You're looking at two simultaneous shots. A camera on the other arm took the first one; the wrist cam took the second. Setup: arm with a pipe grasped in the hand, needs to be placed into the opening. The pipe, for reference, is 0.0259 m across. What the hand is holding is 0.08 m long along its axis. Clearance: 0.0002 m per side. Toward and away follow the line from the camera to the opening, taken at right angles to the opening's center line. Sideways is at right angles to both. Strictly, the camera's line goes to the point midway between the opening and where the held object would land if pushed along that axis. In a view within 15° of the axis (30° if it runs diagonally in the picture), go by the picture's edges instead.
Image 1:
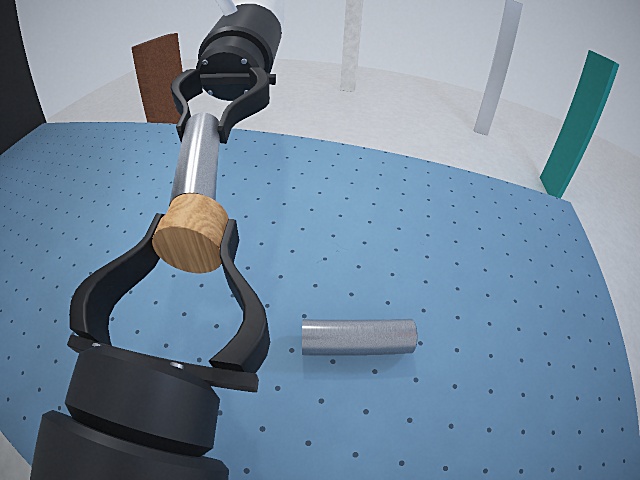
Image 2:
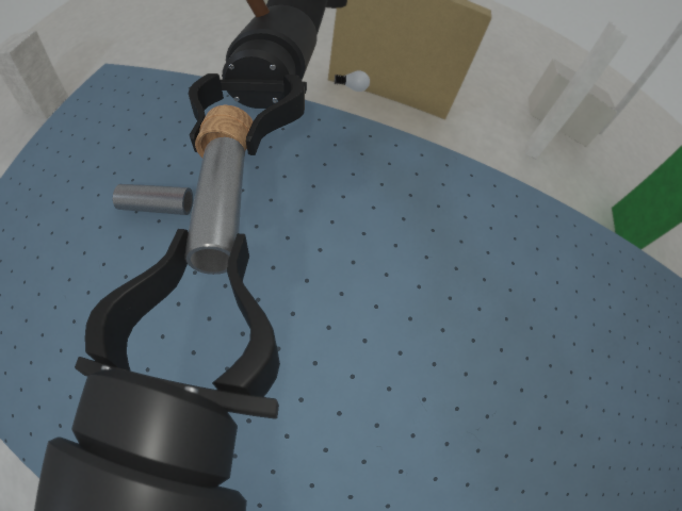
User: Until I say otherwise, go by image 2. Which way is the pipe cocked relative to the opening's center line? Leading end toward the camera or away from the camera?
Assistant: Away
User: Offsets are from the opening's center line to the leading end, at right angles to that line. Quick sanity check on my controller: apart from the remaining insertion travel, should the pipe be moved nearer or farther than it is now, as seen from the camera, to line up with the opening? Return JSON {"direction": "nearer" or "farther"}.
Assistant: {"direction": "farther"}
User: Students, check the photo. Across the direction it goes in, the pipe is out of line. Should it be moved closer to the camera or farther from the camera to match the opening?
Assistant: Farther
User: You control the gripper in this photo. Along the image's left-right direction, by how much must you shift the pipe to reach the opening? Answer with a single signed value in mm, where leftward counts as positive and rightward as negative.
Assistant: +4.4 mm
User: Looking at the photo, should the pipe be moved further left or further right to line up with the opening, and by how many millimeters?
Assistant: Further left, 4.4 mm
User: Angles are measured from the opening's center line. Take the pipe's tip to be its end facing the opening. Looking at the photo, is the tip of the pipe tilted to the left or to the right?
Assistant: To the left.
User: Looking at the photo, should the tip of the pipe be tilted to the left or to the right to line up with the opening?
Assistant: To the right.
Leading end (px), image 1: (191, 209)
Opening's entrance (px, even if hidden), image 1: (198, 216)
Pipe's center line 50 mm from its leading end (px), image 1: (199, 152)
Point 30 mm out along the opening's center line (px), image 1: (212, 180)
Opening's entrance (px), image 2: (219, 149)
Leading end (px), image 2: (224, 153)
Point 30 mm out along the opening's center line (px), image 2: (204, 184)
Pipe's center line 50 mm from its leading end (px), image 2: (216, 213)
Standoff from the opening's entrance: 0.44 cm
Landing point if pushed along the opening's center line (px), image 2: (226, 148)
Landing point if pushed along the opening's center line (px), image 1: (189, 215)
